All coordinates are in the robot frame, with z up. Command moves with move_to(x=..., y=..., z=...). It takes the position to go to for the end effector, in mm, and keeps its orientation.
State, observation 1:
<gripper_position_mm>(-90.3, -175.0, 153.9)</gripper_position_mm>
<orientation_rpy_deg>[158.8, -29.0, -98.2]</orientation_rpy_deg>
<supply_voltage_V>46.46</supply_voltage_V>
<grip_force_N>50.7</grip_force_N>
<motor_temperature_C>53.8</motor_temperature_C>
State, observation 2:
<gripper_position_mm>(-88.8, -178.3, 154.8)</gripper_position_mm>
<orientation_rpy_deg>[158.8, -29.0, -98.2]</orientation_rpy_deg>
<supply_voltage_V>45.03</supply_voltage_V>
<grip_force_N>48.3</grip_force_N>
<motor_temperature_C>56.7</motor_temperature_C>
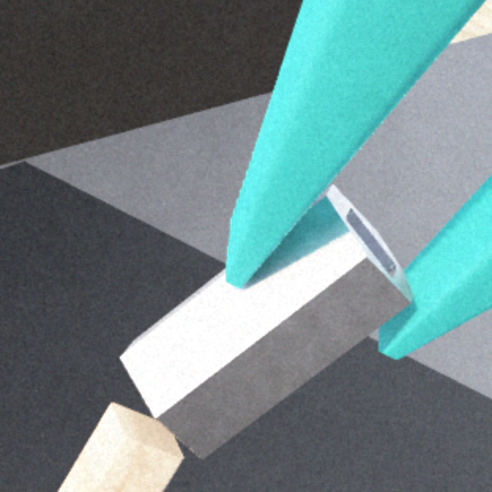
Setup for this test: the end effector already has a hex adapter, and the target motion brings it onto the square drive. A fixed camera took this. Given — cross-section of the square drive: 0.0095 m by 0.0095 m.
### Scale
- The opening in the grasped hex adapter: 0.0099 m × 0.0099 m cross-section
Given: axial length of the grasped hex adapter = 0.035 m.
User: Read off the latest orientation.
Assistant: [158.8, -29.0, -98.2]

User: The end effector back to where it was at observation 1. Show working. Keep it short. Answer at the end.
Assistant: Now at (-88.8, -178.3, 154.8)
Move by (-1.5, 3.3, -0.9)
x: -88.8 - 1.5 = -90.3
y: -178.3 + 3.3 = -175.0
z: 154.8 - 0.9 = 153.9
Answer: move_to(x=-90.3, y=-175.0, z=153.9)
